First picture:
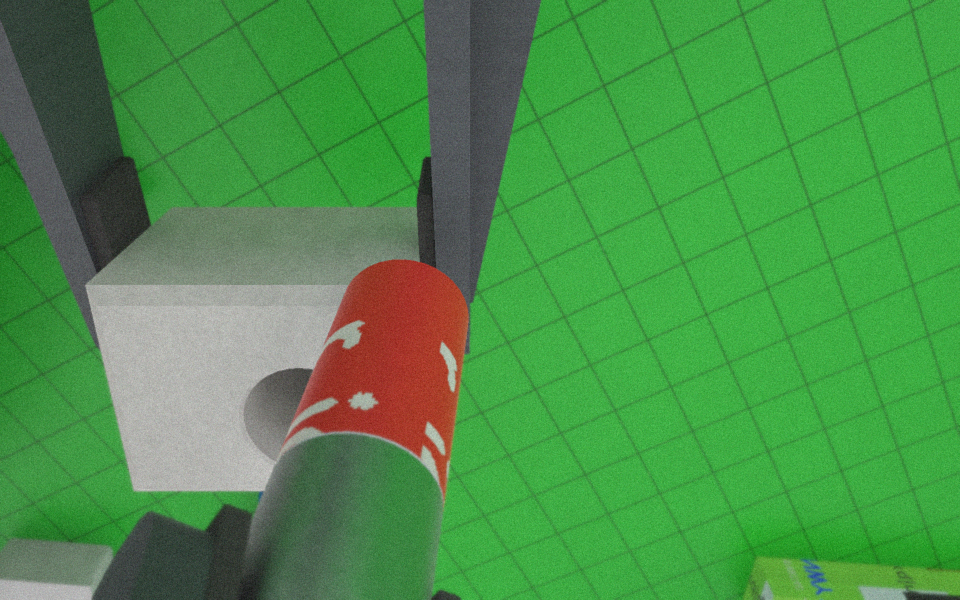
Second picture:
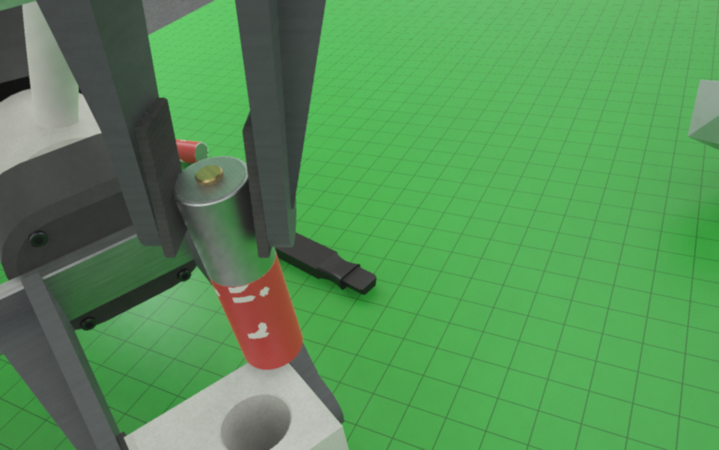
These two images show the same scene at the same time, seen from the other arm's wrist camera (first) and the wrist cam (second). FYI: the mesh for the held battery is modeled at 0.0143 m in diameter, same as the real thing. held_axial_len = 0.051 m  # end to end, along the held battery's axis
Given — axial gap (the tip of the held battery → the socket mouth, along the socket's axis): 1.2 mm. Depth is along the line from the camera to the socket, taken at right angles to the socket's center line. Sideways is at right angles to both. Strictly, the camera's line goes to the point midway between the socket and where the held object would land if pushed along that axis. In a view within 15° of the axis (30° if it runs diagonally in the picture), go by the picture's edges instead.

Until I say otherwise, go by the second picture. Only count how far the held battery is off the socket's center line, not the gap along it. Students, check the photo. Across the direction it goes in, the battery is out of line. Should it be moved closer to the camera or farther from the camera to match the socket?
Closer

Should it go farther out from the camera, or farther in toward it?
Farther in toward the camera, 18.1 mm.

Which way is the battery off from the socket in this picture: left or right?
right

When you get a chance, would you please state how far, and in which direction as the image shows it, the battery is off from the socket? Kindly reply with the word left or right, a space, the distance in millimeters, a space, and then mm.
right 9.4 mm

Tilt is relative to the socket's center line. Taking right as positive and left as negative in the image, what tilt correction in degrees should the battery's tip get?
-2°

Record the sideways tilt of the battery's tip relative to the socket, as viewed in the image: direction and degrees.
Right, 2°

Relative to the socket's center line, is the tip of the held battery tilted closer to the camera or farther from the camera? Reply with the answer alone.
Farther

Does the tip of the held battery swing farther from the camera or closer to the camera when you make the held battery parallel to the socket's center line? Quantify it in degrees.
6 degrees closer
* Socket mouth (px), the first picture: x=304, y=422
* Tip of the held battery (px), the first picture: x=405, y=313
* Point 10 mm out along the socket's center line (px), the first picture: x=285, y=474
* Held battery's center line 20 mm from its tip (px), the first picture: x=374, y=430
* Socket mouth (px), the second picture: x=255, y=422
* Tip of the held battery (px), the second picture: x=273, y=344
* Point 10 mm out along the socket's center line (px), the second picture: x=242, y=392
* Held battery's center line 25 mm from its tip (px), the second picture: x=246, y=272
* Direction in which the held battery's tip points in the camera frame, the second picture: [0.13, 0.73, 0.67]
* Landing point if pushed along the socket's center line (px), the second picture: x=274, y=348
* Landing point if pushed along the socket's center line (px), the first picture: x=406, y=308

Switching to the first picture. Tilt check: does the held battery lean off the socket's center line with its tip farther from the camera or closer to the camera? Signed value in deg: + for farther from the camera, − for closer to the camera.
-6

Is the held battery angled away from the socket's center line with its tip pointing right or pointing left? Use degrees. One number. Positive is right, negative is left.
1

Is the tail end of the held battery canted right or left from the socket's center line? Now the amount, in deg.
1 degree left
